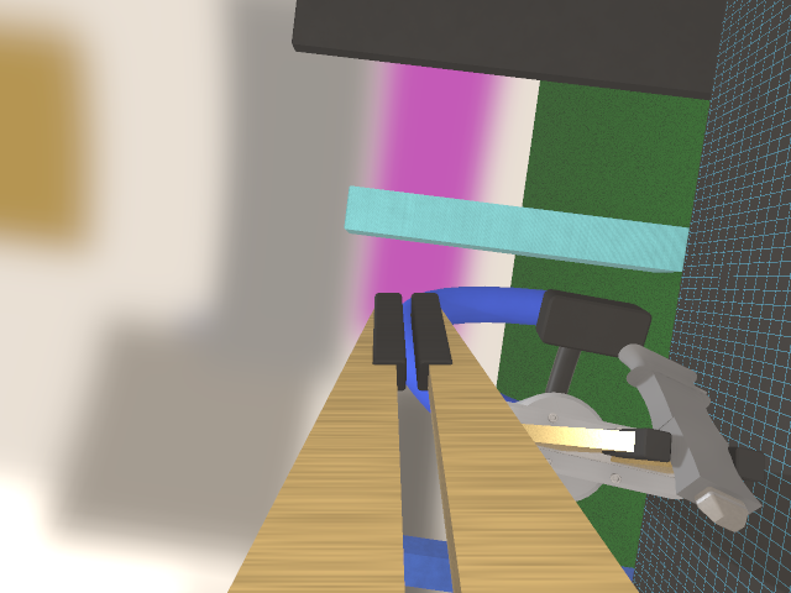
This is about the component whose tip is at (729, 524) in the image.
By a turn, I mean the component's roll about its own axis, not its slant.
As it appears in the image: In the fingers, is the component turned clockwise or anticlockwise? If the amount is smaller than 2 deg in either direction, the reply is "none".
clockwise
